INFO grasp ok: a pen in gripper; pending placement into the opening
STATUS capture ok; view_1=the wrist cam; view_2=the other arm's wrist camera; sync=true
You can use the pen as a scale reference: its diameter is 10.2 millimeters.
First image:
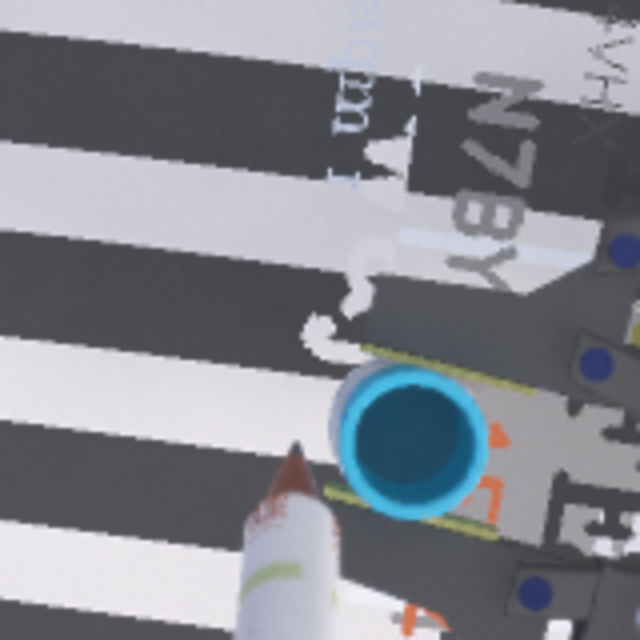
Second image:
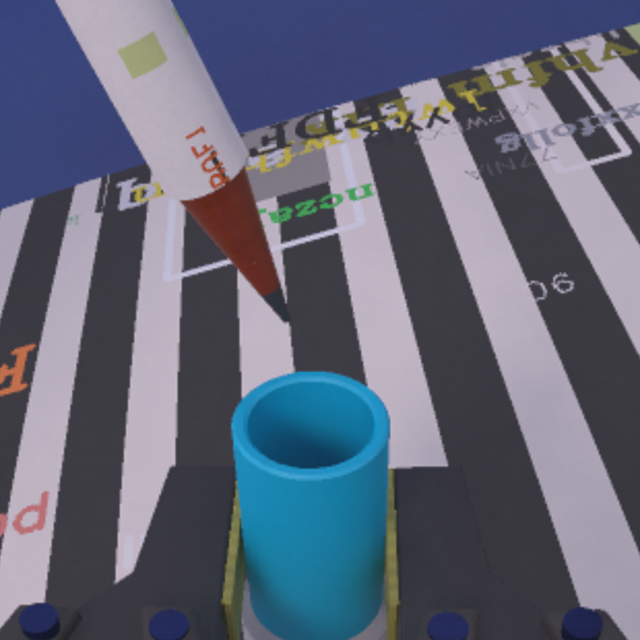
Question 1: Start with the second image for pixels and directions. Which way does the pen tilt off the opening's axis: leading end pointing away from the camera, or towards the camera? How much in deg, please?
4 degrees away

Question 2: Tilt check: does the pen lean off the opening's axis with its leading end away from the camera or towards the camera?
away

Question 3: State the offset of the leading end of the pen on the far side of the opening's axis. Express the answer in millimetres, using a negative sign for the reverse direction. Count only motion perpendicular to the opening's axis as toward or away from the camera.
13.9

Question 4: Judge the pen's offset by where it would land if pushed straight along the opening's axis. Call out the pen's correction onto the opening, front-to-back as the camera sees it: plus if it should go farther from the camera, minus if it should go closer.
-13.9 mm

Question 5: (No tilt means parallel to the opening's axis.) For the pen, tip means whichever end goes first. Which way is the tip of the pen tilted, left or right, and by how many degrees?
Right, 21 degrees

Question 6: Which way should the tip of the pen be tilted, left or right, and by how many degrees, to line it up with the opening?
Left, 21 degrees

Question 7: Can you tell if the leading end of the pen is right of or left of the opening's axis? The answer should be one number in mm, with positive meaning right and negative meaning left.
-2.3

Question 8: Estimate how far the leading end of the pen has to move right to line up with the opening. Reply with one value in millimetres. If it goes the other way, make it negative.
2.3
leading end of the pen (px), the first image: x=296, y=444
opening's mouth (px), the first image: x=413, y=444
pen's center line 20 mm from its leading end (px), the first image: x=292, y=520
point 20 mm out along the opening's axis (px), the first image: x=419, y=456
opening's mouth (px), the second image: x=310, y=420
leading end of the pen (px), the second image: x=287, y=320
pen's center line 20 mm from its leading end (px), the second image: x=219, y=196
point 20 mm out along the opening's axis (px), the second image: x=306, y=277
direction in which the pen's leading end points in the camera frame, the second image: [0.34, 0.72, 0.60]
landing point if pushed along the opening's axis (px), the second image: x=288, y=345
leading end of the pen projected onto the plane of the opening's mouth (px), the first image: x=297, y=442

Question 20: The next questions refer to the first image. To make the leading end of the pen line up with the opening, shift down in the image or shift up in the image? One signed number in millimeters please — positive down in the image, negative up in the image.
0.2

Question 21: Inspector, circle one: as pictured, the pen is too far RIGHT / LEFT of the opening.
Left

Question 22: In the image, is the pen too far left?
Yes
